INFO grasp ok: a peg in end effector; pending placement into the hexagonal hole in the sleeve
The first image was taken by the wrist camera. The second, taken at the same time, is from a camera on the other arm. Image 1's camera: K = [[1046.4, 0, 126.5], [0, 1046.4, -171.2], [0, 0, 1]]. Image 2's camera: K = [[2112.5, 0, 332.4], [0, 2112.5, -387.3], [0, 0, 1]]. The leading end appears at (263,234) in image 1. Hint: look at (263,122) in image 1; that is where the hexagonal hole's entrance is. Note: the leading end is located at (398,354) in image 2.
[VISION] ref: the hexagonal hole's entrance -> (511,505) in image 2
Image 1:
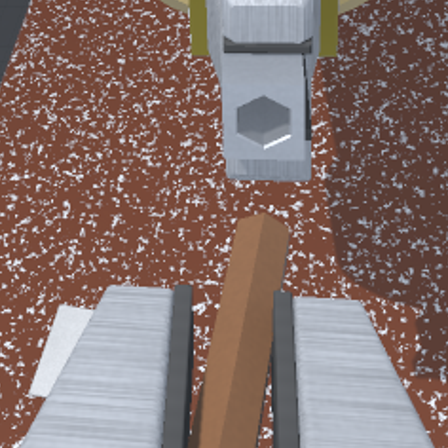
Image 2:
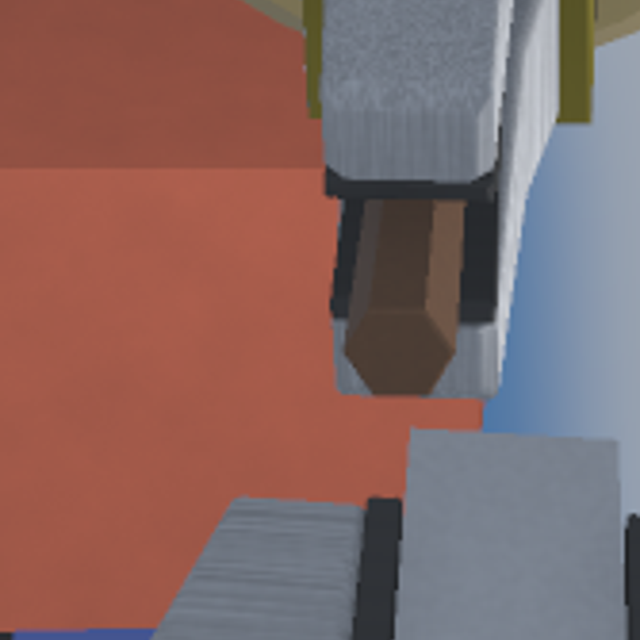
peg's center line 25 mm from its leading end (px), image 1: (230,411)
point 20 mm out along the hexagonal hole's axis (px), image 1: (266,233)
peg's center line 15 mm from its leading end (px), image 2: (411,232)
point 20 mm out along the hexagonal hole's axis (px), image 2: (515,275)
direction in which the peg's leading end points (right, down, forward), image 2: [-0.09, 0.23, -0.97]
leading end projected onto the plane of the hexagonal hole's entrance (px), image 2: (385,501)
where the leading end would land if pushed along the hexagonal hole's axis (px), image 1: (262,168)

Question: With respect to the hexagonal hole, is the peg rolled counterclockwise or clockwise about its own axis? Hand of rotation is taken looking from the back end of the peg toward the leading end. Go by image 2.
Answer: clockwise

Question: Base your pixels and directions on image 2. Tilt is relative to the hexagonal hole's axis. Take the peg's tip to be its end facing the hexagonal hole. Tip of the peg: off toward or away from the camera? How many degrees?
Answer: Toward, 9°

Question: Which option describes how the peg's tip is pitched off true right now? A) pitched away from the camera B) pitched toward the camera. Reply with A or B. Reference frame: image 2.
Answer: B

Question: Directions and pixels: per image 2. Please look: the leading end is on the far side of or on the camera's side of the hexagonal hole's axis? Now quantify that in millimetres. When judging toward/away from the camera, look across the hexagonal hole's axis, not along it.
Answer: 0 mm

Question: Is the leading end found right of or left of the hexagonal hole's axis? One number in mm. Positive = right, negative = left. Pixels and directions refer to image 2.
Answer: -7
